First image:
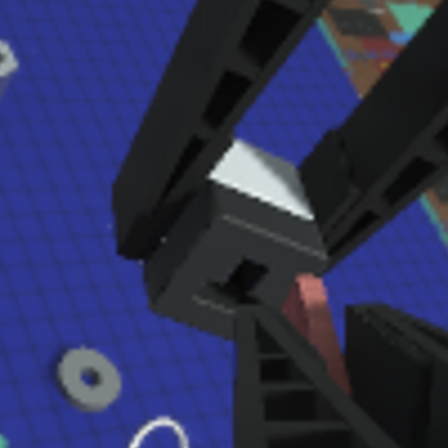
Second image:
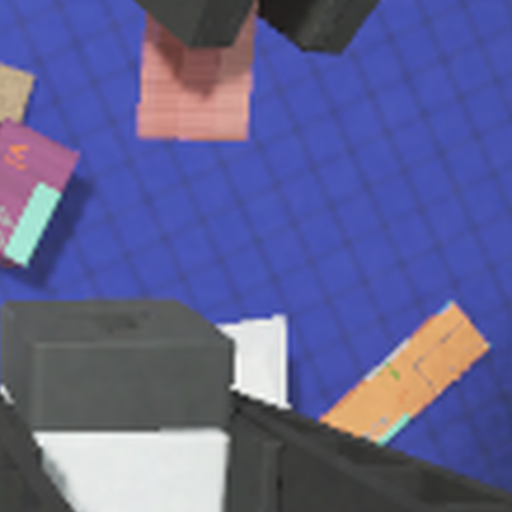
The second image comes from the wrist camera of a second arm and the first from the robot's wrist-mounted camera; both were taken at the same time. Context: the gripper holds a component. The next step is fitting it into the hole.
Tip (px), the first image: [298, 299]
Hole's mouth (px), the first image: [238, 286]
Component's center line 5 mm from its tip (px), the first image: [305, 328]
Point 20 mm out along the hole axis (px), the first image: [266, 389]
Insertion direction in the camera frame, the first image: [-0.07, -0.63, 0.77]
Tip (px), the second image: [202, 139]
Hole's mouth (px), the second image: [111, 318]
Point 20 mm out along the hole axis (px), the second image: [122, 108]
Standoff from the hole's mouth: 18.1 mm
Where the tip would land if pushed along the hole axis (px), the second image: [187, 351]
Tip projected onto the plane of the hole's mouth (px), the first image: [268, 209]
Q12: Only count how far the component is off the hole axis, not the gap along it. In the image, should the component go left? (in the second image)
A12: Yes
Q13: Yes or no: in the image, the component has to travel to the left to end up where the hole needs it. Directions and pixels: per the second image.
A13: Yes
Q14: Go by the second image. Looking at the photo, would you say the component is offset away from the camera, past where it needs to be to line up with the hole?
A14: No
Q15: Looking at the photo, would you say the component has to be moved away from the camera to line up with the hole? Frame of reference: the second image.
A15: Yes
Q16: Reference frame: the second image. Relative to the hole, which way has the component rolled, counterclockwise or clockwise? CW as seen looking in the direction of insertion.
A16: Counterclockwise
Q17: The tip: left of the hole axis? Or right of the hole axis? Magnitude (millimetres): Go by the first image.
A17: 6.7 mm right
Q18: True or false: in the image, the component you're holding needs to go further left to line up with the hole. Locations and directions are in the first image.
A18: True
